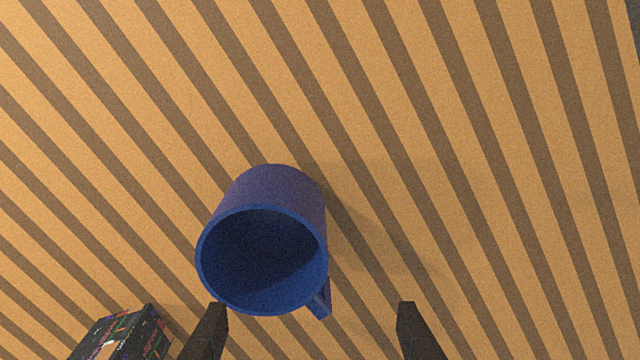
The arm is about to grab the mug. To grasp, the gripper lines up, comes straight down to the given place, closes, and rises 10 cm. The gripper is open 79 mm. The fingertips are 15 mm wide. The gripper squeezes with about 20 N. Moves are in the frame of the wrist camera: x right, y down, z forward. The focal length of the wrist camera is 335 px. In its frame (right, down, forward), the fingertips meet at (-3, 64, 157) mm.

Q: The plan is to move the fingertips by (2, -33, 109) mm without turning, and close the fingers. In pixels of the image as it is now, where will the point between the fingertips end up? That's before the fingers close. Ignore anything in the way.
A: (318, 219)

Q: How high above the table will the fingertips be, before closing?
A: 18 mm

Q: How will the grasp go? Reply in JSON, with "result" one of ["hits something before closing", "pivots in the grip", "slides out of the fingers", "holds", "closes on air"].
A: {"result": "holds"}
